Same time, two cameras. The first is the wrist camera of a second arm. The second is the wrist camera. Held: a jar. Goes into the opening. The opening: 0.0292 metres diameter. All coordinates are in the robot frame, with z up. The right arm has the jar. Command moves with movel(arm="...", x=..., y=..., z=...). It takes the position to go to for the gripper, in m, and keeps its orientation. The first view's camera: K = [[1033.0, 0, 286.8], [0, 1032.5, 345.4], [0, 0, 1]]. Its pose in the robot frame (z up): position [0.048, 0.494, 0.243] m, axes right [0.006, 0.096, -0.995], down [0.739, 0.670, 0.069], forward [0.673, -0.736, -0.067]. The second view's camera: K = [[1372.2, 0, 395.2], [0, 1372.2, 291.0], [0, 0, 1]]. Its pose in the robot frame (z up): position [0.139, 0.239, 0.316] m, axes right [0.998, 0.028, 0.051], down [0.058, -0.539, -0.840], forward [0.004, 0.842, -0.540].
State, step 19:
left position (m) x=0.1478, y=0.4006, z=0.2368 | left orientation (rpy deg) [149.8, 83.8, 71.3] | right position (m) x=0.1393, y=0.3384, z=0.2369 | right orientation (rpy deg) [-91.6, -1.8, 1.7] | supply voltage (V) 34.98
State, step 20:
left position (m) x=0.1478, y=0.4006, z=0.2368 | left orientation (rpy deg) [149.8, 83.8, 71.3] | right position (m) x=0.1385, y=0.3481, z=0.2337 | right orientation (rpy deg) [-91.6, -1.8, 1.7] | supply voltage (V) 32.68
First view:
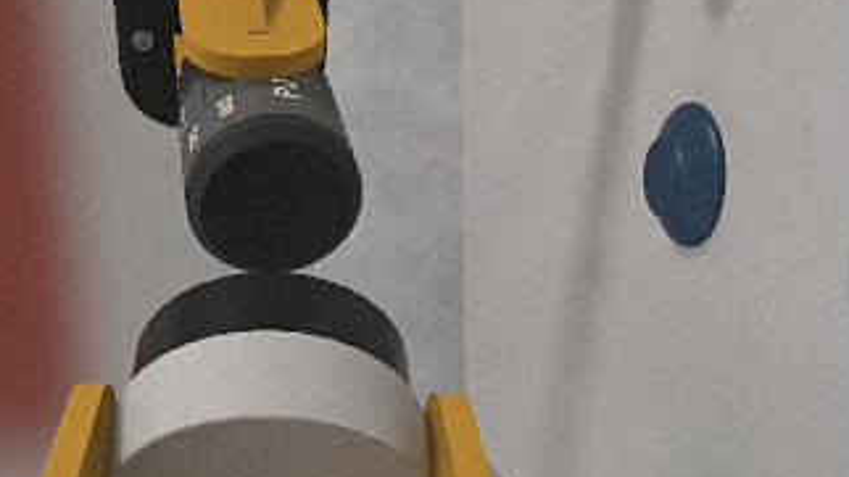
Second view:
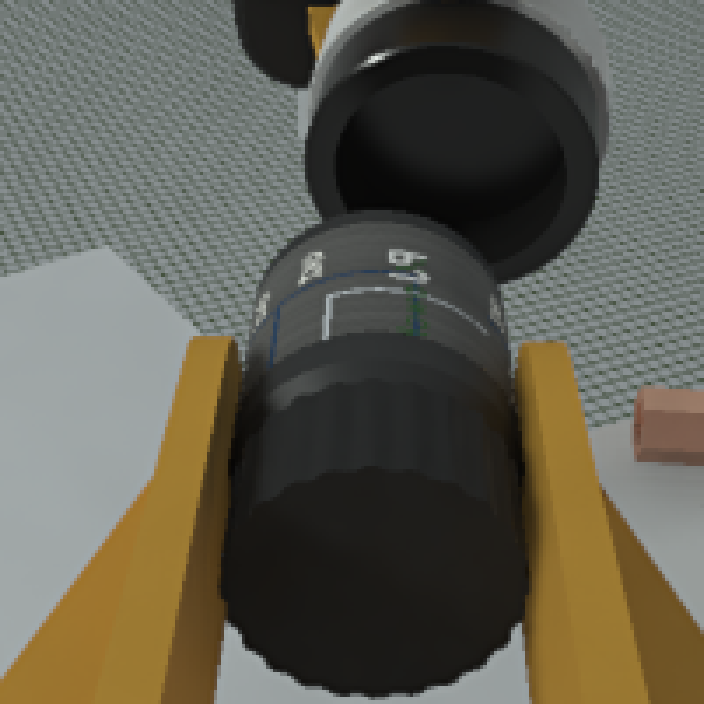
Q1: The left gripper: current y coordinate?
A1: 0.4006

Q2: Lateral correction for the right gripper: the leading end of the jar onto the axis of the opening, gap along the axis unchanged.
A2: movel(arm="right", x=0.1439, y=0.3476, z=0.2340)

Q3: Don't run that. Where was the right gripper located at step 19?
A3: x=0.1393, y=0.3384, z=0.2369
